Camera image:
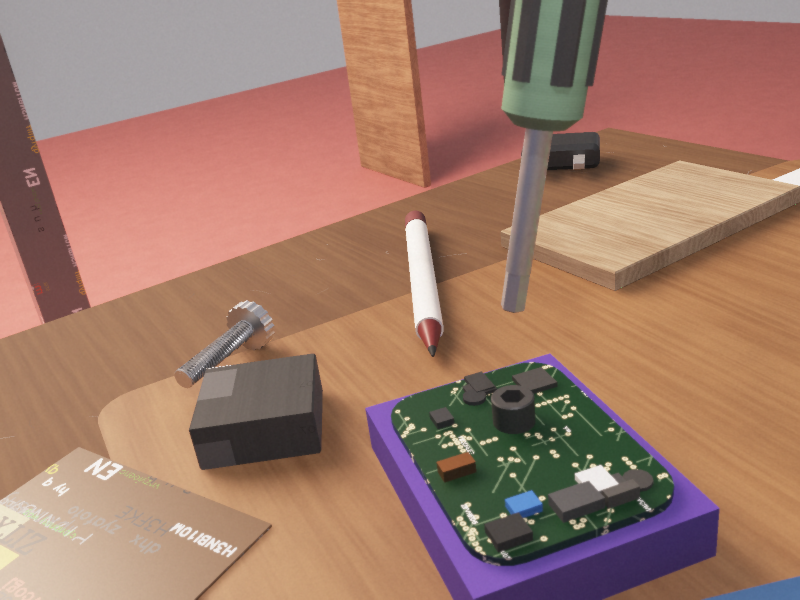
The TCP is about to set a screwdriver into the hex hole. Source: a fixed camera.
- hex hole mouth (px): (512, 396)
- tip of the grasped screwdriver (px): (512, 308)
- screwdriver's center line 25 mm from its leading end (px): (527, 211)
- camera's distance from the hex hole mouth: 22.0 cm
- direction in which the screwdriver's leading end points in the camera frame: [-0.08, 0.92, 0.39]
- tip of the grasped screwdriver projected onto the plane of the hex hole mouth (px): (519, 411)
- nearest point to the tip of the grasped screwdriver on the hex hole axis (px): (505, 295)
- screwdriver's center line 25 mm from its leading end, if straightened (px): (506, 214)
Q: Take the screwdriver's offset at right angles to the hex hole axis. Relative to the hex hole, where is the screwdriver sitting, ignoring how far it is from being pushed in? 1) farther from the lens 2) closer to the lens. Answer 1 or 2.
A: 2
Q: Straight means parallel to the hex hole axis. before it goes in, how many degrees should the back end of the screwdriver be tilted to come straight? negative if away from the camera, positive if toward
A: +5°
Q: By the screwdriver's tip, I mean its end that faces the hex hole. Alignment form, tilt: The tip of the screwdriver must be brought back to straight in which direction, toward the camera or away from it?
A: The tip must be brought back 5° away from the camera.
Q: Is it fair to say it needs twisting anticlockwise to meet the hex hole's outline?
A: Yes
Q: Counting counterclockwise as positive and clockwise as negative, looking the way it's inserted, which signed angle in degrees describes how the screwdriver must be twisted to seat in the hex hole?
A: 16°
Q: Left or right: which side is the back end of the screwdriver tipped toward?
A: Right
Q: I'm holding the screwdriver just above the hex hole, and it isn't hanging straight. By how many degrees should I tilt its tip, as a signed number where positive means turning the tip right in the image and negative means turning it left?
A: 11°
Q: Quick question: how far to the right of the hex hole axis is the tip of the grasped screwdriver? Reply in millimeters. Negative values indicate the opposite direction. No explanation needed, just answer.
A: 1
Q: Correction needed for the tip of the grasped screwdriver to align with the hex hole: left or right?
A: left
